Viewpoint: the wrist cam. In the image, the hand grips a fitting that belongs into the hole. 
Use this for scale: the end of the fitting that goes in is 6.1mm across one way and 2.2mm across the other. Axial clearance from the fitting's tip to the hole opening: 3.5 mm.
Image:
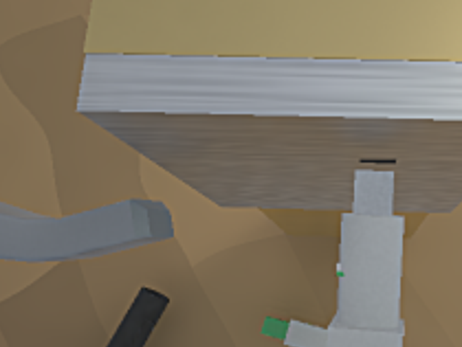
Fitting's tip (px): (374, 170)
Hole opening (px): (377, 161)
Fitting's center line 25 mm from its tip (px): (367, 325)
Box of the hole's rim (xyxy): [359, 158, 396, 163]
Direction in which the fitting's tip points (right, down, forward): [0.05, -1.00, -0.02]
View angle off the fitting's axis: 90°
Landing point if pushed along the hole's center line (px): (375, 150)
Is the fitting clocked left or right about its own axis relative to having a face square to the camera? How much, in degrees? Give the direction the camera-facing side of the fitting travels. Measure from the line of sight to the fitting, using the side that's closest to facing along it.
Left, 5°
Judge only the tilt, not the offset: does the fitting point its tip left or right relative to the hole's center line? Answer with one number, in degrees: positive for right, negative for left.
2
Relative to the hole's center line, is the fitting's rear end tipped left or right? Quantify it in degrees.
Left, 2°
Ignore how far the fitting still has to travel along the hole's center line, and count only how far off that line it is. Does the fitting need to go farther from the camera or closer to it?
Farther from the camera, by 6.4 mm.
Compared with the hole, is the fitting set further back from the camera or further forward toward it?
Further forward
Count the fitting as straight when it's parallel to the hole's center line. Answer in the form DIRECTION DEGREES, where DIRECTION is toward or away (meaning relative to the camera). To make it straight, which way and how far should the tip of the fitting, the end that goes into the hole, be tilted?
away 15
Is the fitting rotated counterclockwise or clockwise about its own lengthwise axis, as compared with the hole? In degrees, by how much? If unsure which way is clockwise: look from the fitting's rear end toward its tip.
Counterclockwise, 6°
